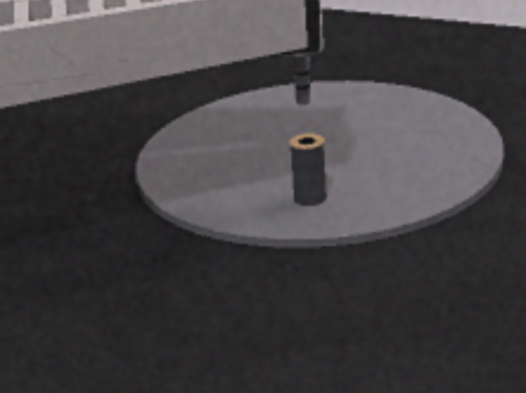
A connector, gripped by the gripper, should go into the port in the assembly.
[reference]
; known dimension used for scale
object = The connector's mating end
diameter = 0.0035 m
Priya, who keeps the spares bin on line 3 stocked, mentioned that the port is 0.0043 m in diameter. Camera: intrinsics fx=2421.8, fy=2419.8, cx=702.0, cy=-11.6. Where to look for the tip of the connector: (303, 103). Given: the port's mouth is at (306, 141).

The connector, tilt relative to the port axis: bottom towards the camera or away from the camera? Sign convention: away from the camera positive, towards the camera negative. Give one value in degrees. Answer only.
-0.1
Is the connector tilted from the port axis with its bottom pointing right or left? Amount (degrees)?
left, 0.3°
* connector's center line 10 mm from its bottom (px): (301, 63)
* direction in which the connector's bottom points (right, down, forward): [-0.01, 0.93, 0.37]
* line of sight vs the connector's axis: 66.0°
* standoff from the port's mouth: 9.3 mm
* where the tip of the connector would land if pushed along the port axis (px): (305, 139)
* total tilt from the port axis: 0.3°
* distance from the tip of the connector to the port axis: 0.9 mm
